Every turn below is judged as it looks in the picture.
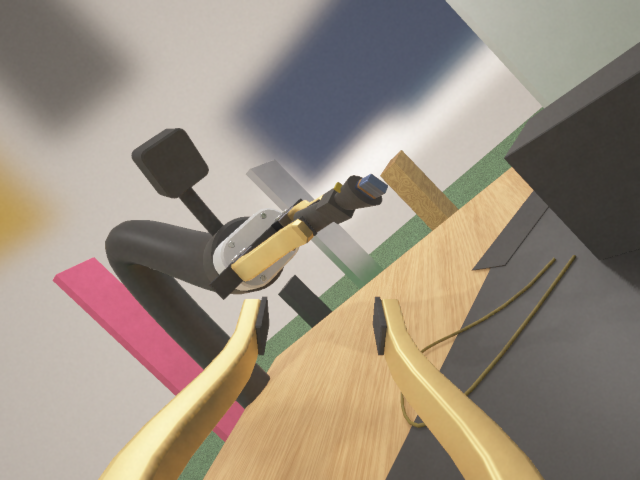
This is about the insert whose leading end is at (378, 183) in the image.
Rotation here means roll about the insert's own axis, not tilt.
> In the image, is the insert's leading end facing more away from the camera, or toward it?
toward
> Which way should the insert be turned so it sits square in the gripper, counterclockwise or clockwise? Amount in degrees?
17 deg clockwise
